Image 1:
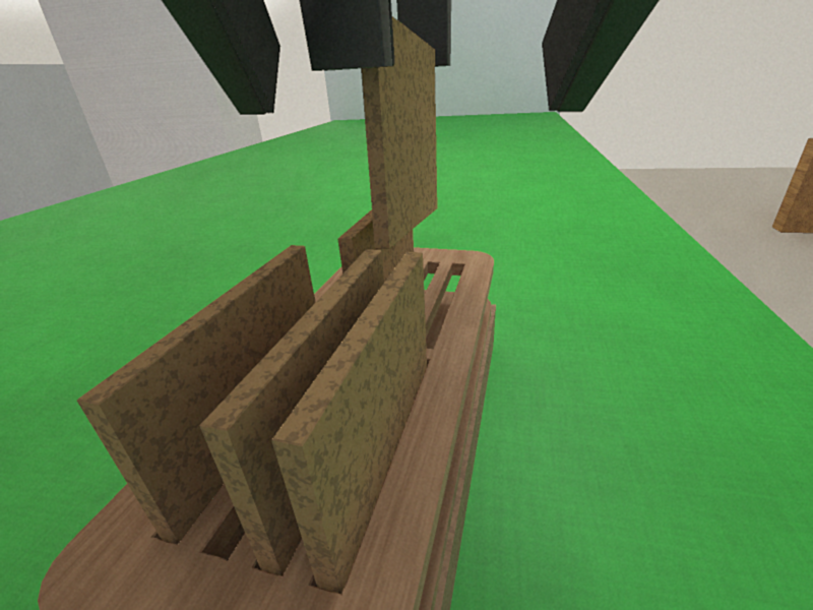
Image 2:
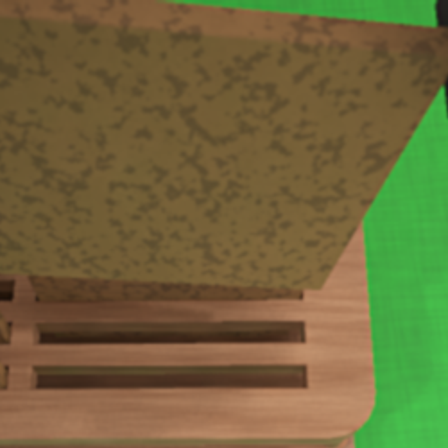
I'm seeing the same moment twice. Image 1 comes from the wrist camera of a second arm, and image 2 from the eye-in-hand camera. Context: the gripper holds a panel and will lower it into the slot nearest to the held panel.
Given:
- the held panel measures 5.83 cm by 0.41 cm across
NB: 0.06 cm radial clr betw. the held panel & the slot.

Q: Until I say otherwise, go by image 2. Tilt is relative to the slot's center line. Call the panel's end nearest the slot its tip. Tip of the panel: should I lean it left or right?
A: Right.
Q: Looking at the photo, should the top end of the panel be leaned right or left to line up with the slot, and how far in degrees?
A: Left, 7°
